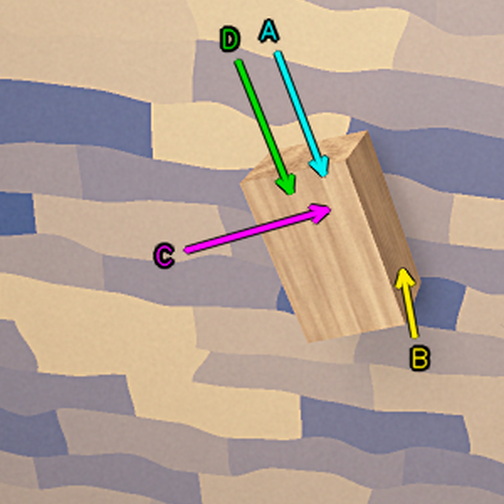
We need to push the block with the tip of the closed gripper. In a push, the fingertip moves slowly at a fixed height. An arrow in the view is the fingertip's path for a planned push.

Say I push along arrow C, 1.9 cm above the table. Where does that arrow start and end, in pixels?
From (187, 250) to (326, 210)

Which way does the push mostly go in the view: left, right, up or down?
right

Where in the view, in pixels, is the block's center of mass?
(337, 236)

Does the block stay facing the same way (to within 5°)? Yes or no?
No
